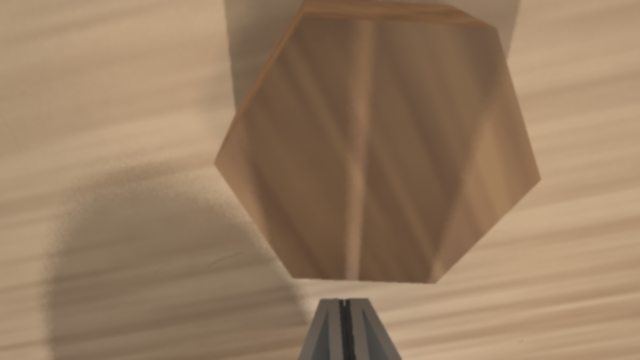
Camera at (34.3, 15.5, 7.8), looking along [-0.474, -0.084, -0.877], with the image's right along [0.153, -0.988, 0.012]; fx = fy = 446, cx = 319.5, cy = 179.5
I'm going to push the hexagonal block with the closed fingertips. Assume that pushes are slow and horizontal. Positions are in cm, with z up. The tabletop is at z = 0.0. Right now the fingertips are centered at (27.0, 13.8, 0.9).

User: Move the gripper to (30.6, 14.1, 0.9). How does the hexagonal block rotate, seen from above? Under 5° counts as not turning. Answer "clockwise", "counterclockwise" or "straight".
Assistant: straight
